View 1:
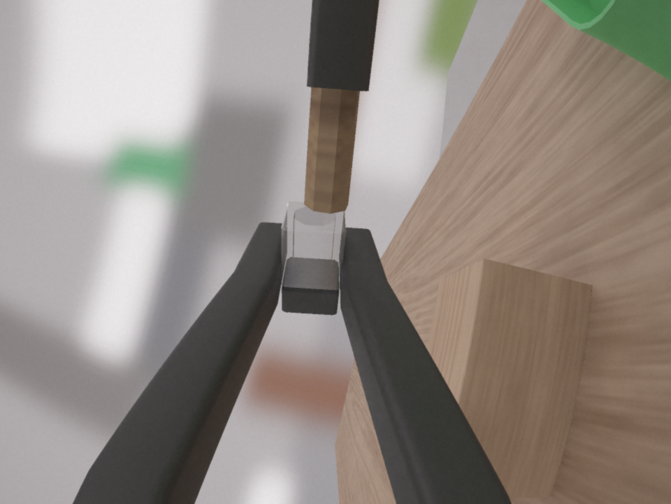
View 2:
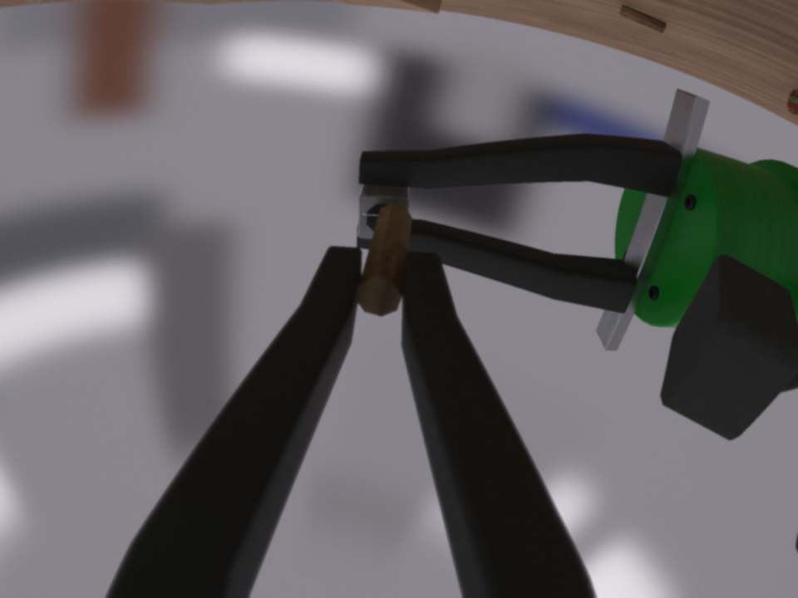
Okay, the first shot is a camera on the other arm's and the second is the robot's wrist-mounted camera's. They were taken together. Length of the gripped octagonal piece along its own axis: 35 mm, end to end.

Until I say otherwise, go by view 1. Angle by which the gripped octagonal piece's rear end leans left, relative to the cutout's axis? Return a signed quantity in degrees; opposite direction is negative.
0
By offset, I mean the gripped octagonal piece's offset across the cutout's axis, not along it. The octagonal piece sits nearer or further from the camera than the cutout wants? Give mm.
Nearer, 3.2 mm.
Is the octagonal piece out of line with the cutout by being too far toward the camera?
Yes
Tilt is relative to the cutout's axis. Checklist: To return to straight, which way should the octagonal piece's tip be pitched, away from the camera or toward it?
The tip should be pitched 4° away from the camera.
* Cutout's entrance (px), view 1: (314, 215)
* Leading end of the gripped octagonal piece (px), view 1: (326, 204)
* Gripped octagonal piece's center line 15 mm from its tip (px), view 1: (332, 132)
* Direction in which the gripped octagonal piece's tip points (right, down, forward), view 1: [-0.08, 0.86, 0.50]
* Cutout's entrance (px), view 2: (382, 218)
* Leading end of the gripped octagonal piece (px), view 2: (394, 219)
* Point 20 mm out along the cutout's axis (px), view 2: (378, 256)
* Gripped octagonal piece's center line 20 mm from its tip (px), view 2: (386, 257)
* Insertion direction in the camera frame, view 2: [0.02, -0.60, 0.80]
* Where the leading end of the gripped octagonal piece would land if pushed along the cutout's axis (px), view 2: (395, 212)
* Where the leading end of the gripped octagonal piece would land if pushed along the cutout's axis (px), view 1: (325, 223)
